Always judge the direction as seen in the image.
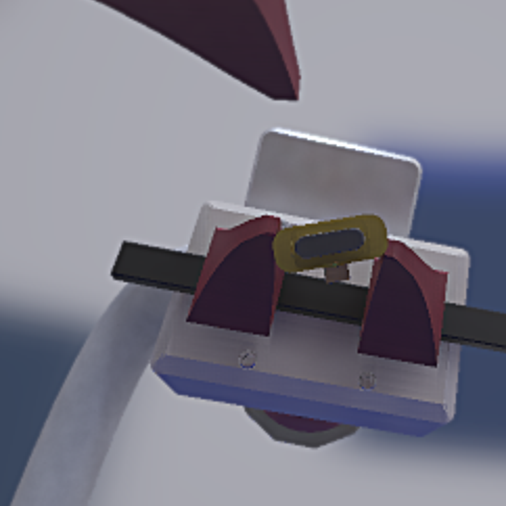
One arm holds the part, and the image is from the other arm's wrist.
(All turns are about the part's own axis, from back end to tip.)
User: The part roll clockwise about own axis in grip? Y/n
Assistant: No
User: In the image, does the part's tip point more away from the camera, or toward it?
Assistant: Toward
